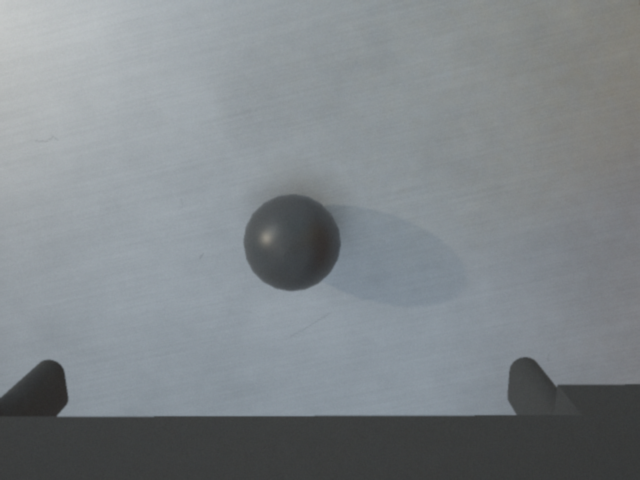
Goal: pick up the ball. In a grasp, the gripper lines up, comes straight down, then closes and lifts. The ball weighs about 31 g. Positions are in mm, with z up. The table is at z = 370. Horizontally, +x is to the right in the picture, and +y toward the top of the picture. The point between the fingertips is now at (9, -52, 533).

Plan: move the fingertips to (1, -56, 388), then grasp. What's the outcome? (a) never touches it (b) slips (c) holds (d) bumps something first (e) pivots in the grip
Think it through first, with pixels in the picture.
Open fingertips: (194, 237) and (390, 235)
Their height above the table: 18 mm
Way in: clear.
The fingers overlap it by 28 mm from their tips.
Width at the pads: 45 mm
Once gripped, the pads press on it head-on.
Weight: about 31 g
Center of mass: (292, 242), 2 mm horizontally from the middle of where it's gripped
The pads can hold that.
Answer: c
